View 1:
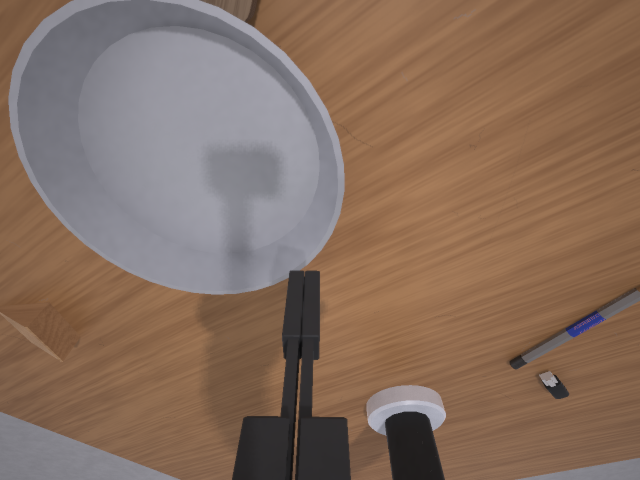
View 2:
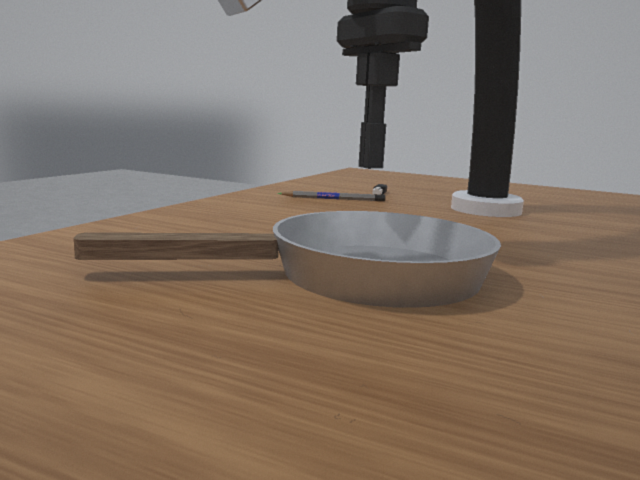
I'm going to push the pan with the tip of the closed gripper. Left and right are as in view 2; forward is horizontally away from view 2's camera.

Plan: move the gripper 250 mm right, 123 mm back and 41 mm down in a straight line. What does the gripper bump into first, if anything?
Nothing
